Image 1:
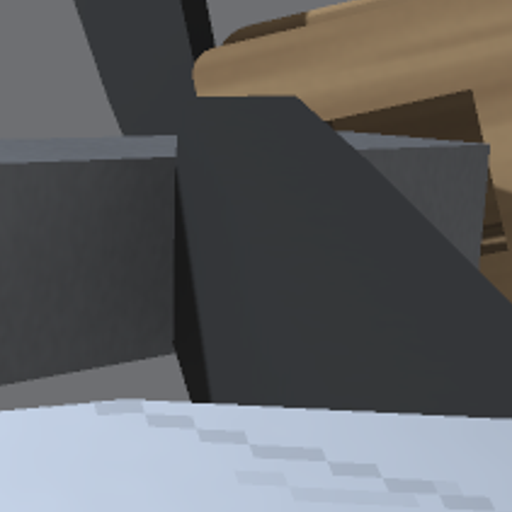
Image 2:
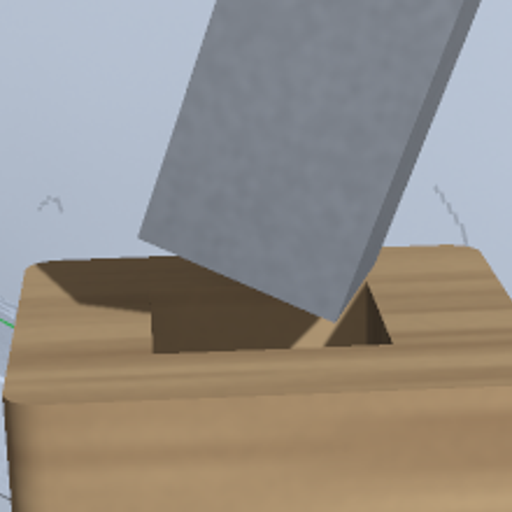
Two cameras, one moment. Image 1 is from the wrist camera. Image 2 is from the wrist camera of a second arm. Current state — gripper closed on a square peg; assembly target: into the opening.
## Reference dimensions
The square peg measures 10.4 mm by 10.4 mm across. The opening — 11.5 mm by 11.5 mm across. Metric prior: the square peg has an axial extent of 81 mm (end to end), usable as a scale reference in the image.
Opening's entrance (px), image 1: (405, 187)
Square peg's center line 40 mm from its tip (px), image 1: (95, 243)
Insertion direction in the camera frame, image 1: [0.33, -0.10, 0.94]
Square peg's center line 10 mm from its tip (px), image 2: (331, 61)
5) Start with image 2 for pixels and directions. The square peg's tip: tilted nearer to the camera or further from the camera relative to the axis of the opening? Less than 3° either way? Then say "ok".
Further
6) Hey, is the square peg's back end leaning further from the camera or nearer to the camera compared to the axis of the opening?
Nearer
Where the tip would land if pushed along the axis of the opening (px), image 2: (262, 306)
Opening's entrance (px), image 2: (265, 315)
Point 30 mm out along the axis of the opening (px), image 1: (378, 230)
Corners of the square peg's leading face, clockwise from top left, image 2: (137, 238), (194, 186), (375, 263), (335, 323)
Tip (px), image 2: (261, 251)
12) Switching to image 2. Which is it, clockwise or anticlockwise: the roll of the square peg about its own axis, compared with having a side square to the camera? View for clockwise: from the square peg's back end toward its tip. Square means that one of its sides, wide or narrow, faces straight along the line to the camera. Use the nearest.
Clockwise
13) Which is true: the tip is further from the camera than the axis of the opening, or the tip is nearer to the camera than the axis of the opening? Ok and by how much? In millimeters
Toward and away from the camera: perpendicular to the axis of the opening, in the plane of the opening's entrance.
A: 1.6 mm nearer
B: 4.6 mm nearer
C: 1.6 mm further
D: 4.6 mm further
C
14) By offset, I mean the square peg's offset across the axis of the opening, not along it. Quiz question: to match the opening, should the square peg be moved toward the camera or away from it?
Toward it
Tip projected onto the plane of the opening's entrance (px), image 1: (410, 209)
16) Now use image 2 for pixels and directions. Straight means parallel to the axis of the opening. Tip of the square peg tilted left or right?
Left
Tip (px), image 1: (409, 213)
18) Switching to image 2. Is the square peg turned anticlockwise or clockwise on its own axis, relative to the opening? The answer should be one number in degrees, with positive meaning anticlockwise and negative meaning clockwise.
-17
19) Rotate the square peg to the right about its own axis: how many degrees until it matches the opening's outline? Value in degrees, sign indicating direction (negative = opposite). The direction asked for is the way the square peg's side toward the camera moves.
17
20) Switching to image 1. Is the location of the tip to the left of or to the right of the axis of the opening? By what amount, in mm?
Right, 0.4 mm
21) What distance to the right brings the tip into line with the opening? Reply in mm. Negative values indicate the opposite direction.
-0.4
